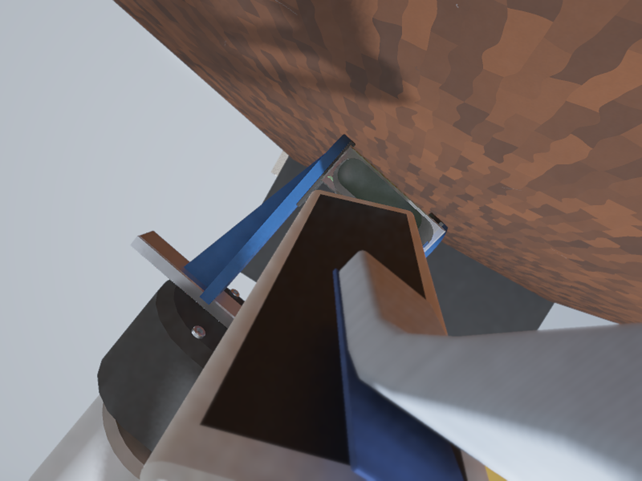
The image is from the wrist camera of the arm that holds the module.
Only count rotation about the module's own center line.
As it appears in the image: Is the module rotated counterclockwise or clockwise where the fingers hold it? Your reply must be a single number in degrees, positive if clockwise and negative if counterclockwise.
-29

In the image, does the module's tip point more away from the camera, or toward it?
away

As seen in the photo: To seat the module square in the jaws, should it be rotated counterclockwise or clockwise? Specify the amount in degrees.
clockwise, 29°

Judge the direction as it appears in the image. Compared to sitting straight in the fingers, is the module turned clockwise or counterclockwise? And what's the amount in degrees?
counterclockwise, 29°

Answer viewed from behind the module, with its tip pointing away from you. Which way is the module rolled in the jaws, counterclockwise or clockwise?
counterclockwise
